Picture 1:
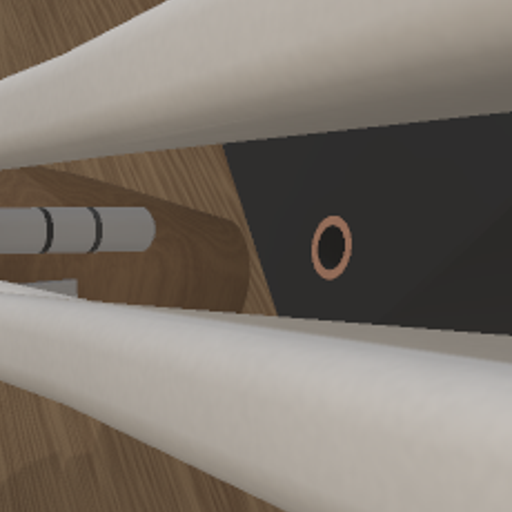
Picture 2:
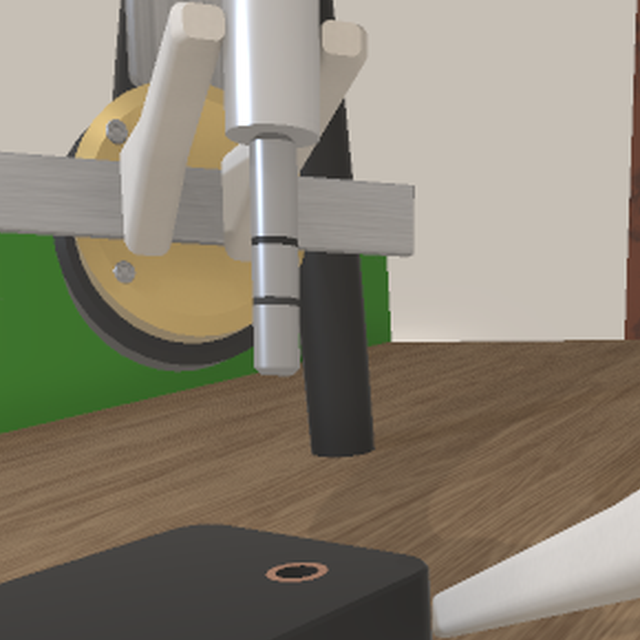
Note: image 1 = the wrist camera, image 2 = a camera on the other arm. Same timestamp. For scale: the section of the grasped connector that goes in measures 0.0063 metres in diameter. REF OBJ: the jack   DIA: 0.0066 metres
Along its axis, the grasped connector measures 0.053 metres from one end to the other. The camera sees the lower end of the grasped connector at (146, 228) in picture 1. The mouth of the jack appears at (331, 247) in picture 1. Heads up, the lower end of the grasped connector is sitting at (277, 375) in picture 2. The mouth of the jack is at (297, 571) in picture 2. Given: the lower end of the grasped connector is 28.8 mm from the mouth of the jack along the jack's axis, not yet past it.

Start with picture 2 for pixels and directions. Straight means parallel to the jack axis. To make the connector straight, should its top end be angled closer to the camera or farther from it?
It should be angled closer to the camera.
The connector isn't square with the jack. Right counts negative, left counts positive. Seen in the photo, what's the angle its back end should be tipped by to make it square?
5°
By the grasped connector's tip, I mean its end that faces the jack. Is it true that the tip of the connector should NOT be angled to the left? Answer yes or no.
yes
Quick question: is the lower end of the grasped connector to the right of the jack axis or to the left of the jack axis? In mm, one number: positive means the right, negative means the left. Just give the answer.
0.0
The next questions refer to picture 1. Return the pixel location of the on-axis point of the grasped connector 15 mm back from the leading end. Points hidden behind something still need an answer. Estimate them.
(52, 230)
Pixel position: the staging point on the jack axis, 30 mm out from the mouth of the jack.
(139, 228)
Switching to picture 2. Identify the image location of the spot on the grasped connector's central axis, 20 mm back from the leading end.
(274, 219)
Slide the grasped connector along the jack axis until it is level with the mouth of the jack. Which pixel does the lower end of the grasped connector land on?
(297, 572)
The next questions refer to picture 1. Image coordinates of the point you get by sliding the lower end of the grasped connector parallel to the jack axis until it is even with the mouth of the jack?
(330, 247)
